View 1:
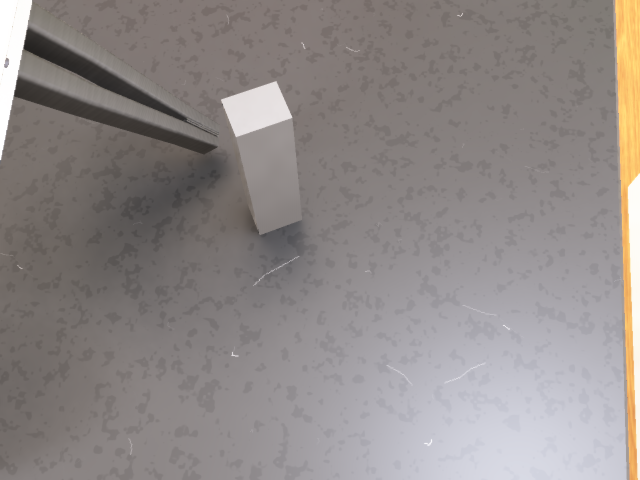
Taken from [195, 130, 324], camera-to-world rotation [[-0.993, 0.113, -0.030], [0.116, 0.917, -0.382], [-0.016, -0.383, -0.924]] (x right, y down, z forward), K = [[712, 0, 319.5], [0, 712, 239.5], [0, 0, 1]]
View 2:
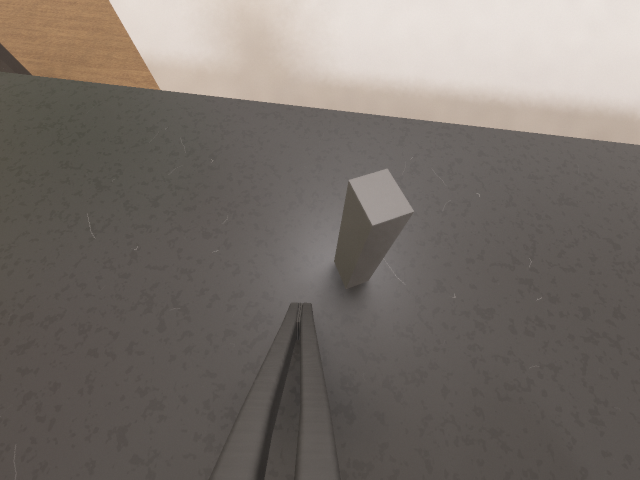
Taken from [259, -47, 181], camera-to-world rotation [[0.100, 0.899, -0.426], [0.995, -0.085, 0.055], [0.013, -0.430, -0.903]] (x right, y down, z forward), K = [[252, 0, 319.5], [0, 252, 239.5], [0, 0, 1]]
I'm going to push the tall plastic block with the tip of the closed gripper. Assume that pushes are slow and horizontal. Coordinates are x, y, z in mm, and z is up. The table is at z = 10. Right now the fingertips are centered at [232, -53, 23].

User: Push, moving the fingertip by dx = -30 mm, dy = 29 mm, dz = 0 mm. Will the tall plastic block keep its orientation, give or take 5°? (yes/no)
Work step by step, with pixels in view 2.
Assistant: The push goes from [301, 311] to [341, 261].
In view 2, it goes mostly up.
The center of mass is at [361, 244]. Projected to the push's height, it's at [353, 264].
The push's line passes left of the center of mass.
Pushing up, left of the center of mass, turns it clockwise.
Answer: no

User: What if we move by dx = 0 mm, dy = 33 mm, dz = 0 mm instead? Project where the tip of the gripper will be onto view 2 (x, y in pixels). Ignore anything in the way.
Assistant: [354, 305]

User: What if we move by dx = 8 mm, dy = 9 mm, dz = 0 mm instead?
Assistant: [316, 324]

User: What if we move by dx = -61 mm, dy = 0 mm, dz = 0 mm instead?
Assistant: [295, 224]
